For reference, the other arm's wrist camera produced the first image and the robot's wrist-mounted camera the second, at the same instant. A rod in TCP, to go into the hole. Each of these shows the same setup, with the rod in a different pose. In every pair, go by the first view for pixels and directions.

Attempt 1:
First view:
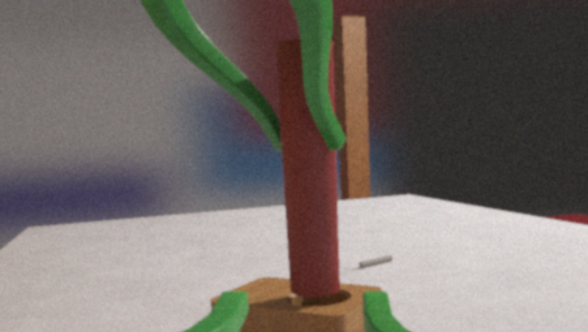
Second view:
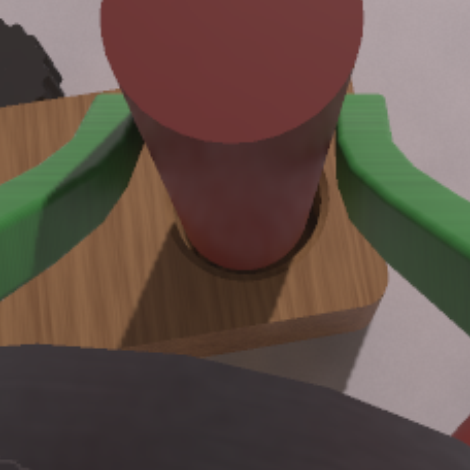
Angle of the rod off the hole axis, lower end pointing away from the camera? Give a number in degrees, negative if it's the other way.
+4
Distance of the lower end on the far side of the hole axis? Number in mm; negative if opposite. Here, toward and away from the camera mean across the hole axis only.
-2.0

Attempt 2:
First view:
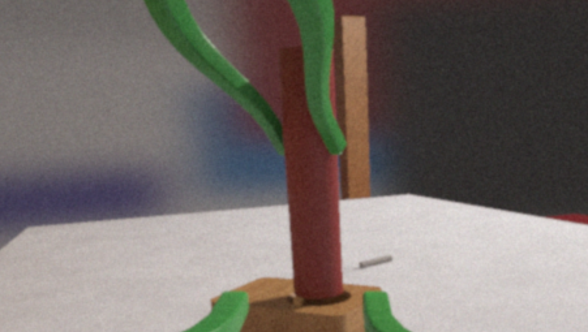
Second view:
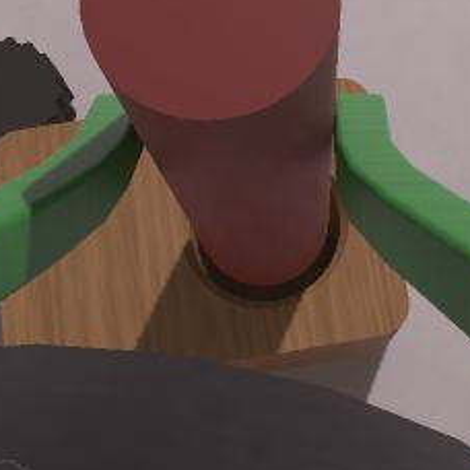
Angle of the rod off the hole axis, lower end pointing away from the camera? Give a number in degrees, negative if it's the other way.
0
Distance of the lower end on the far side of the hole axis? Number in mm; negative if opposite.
0.0
